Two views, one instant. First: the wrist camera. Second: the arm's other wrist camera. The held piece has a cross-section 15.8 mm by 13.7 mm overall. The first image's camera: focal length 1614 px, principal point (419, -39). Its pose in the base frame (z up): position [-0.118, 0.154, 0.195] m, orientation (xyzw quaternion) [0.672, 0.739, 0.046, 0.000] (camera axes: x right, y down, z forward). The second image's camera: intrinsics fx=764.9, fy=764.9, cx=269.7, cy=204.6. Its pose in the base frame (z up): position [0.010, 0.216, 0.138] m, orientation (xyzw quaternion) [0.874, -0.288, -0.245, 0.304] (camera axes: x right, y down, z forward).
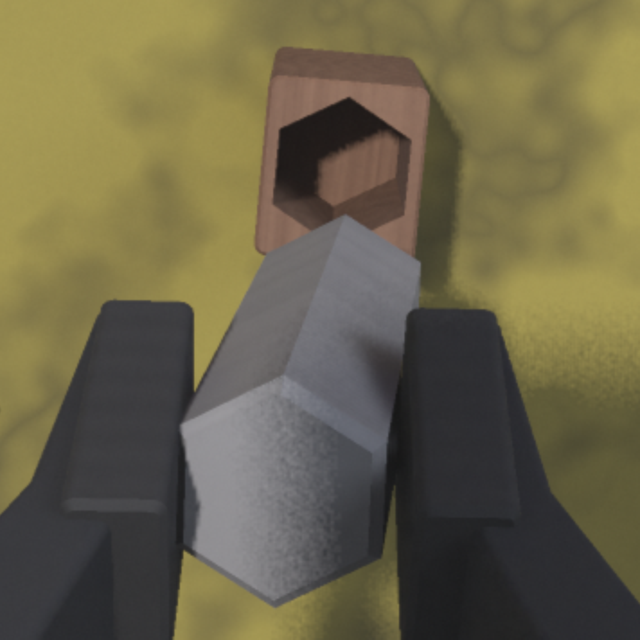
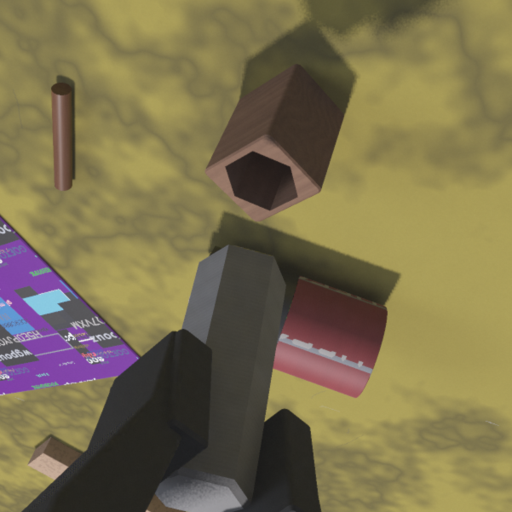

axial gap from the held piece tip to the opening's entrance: 27.4 mm
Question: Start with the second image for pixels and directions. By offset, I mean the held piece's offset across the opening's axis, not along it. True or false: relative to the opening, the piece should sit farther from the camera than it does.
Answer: True
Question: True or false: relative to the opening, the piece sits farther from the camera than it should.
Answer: False
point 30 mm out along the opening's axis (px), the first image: (346, 240)
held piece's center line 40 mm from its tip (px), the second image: (196, 492)
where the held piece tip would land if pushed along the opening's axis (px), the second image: (281, 170)
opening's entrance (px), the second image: (261, 181)
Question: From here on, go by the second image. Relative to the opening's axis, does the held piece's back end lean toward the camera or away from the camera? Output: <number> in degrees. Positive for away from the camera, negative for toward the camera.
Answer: 1
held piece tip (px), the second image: (243, 270)
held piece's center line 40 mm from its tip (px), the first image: (278, 493)
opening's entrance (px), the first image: (342, 172)
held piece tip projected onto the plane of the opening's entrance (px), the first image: (339, 227)
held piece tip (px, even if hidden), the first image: (342, 298)
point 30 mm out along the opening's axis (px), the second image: (217, 291)
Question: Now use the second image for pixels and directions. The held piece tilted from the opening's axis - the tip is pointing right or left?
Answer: left
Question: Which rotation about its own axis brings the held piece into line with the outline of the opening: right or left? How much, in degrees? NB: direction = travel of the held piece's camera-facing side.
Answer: right, 3°
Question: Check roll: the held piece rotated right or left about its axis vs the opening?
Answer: left
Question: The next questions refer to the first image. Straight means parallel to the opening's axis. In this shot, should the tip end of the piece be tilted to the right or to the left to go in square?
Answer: It should be tilted to the left.
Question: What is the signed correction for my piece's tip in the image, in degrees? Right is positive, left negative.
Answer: -7°
